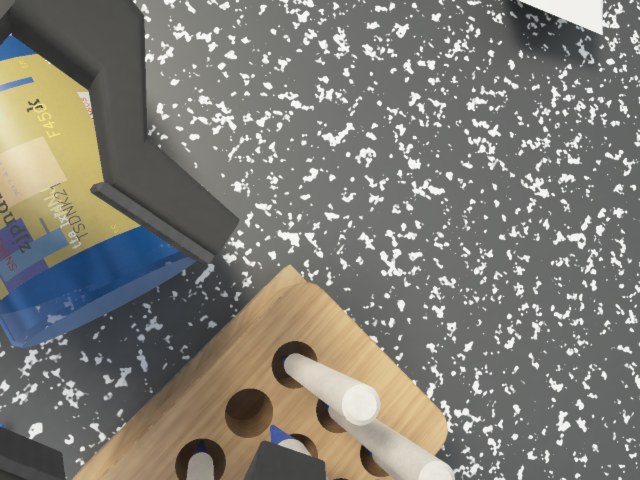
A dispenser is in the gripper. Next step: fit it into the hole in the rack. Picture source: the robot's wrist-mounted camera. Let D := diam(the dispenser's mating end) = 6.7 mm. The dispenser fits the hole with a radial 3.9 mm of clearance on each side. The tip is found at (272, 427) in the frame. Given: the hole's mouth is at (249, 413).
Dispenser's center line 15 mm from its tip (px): (280, 441)
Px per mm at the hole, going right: 3.4
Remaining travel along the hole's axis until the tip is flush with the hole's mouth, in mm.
Unclear from nearly end-on: roughly 16 to 34 mm. A side view would settle it.
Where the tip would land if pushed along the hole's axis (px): (260, 405)
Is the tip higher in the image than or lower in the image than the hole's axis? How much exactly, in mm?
Higher, 2 mm
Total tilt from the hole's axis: 0°
